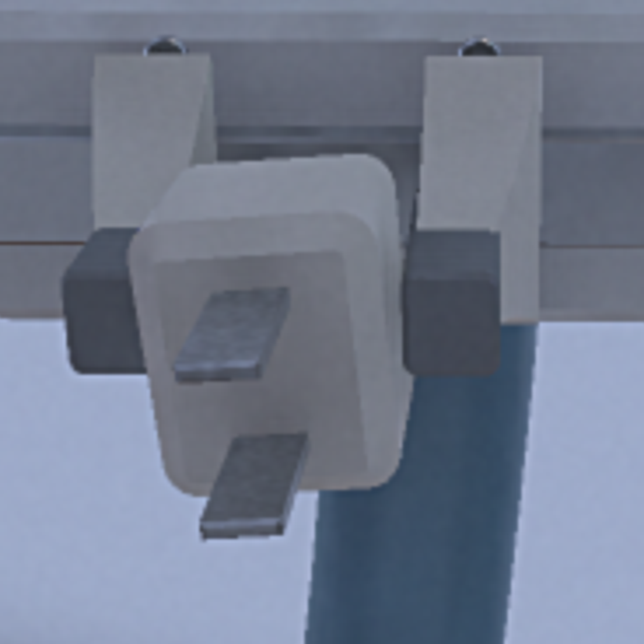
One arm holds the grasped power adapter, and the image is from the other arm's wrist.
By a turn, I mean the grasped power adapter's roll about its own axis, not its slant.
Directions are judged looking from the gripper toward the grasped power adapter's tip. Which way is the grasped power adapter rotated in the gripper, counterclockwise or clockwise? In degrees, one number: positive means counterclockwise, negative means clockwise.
-5
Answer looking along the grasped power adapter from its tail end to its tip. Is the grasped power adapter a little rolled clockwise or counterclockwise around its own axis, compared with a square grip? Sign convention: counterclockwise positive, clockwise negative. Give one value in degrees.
-5
